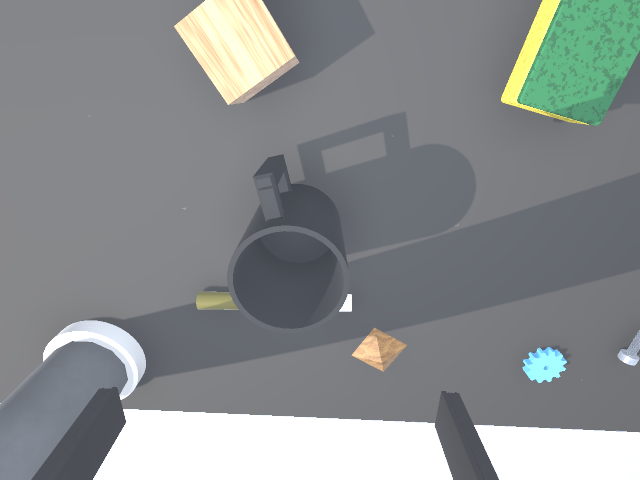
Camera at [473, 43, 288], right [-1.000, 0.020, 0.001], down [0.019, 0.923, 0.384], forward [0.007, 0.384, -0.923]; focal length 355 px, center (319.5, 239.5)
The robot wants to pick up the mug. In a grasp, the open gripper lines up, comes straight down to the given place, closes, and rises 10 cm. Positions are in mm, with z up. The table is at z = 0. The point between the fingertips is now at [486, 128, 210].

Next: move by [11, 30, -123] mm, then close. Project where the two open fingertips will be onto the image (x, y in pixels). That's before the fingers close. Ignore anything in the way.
[213, 285] and [357, 287]

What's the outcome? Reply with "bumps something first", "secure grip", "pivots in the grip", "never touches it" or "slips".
secure grip

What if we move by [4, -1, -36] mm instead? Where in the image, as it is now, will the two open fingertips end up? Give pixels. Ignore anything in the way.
[157, 327] and [398, 330]

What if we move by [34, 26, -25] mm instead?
[85, 403] and [324, 406]

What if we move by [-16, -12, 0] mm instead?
[170, 372] and [499, 377]
